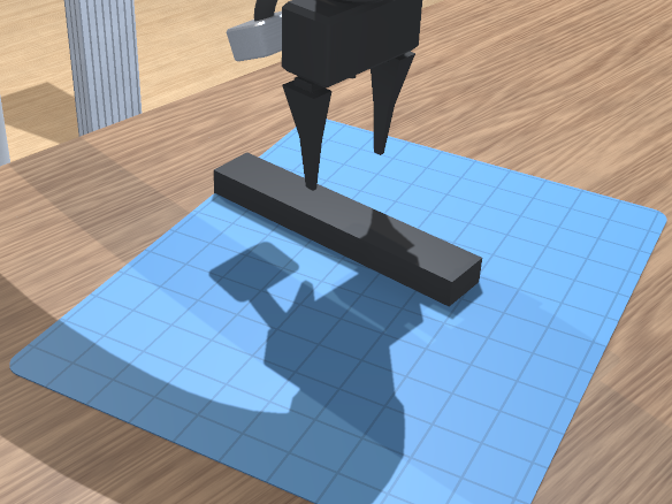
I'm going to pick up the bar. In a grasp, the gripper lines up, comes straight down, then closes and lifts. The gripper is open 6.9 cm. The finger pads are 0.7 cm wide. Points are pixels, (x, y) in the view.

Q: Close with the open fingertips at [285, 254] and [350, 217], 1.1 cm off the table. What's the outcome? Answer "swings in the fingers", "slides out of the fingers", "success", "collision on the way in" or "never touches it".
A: collision on the way in
